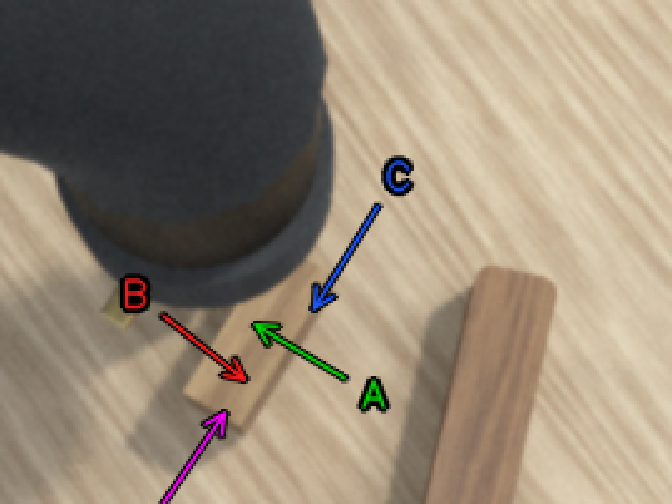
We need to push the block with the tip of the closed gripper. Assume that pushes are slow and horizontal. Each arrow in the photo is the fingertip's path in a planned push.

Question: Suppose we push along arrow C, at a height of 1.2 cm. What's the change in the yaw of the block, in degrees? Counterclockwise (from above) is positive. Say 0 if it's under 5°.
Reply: -9

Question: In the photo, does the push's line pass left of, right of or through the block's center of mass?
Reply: Right of it

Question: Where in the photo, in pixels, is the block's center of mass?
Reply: [260, 341]

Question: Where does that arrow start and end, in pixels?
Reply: From [377, 206] to [314, 308]
